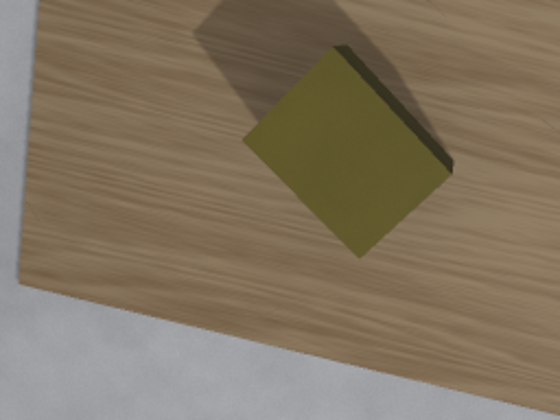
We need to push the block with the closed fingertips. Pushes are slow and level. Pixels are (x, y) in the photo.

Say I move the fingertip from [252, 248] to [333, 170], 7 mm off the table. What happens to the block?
It slides along with almost no turn.
